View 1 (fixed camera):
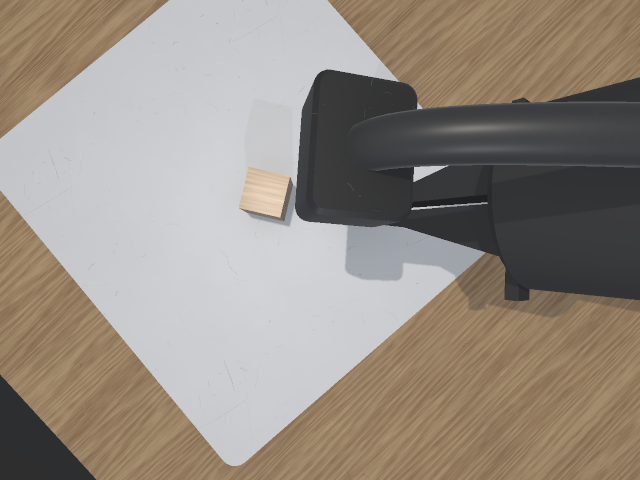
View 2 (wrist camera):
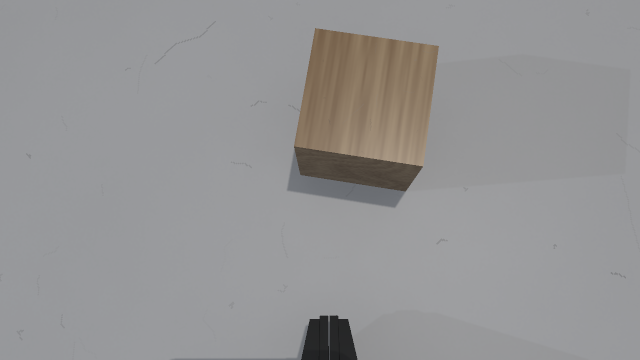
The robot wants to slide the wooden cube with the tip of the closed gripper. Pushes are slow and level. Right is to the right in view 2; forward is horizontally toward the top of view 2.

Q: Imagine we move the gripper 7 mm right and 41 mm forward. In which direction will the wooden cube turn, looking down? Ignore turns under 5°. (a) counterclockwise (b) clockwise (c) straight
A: c

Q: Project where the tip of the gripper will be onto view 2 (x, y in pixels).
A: [356, 167]

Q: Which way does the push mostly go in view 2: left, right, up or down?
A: up

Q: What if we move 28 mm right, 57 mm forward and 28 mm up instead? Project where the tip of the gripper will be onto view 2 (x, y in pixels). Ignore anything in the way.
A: [461, 63]

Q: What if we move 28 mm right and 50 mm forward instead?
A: [437, 132]

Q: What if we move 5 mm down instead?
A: [329, 336]
